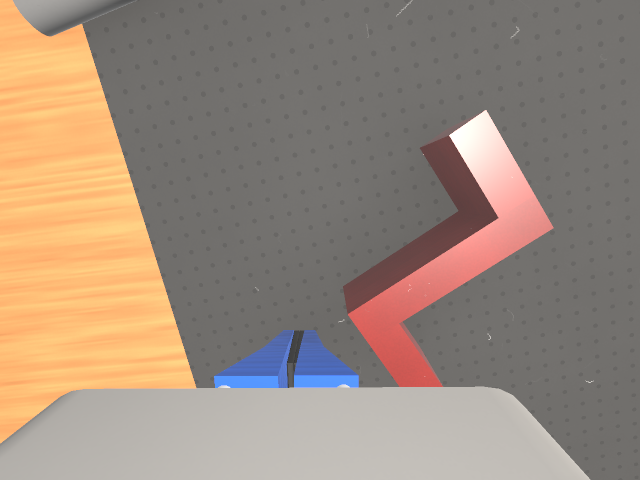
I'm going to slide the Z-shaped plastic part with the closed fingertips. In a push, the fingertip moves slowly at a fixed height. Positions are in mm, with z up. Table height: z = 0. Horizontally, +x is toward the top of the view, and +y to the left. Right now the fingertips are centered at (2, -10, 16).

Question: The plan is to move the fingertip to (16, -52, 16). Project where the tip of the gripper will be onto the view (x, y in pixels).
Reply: (395, 317)

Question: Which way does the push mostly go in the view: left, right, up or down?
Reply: right

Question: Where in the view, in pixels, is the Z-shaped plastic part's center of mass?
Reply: (431, 261)

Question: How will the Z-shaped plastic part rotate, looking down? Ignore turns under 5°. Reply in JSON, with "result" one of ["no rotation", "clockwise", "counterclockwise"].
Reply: {"result": "counterclockwise"}
